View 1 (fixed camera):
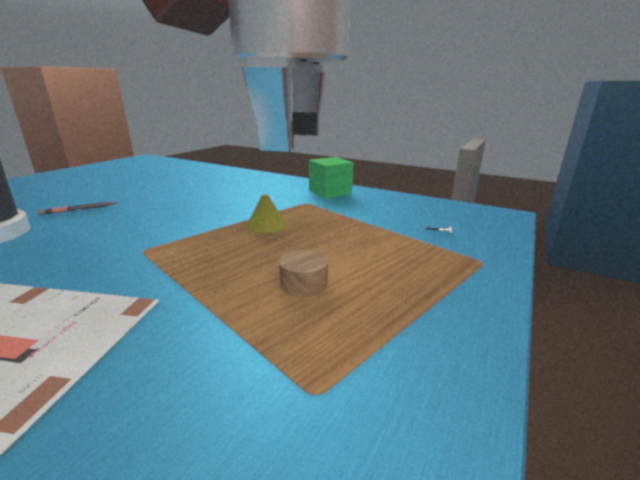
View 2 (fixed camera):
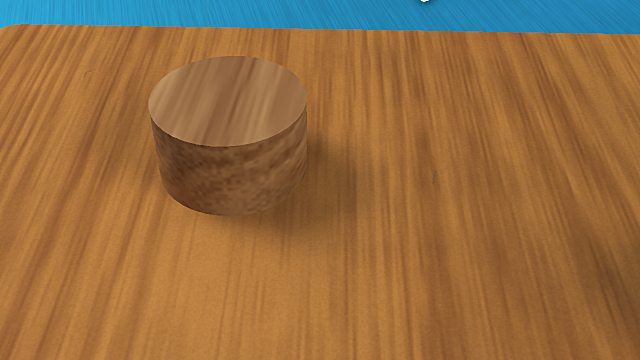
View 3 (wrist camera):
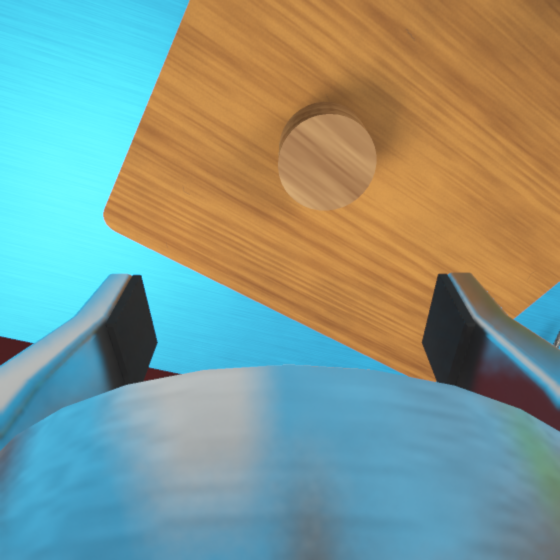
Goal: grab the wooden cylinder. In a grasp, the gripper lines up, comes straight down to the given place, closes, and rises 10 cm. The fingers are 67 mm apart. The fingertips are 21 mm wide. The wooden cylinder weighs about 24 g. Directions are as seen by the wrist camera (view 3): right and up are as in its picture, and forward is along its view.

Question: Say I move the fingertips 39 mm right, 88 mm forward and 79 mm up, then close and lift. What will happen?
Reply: A finger hits the wooden cylinder on the way in.

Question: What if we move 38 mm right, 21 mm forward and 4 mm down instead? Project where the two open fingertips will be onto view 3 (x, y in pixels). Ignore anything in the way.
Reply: (303, 317) and (535, 316)

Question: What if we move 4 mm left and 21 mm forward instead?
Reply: (158, 304) and (386, 304)

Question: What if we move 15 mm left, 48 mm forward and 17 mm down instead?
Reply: (149, 347) and (337, 347)

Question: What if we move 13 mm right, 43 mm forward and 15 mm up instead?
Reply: (228, 257) and (423, 256)
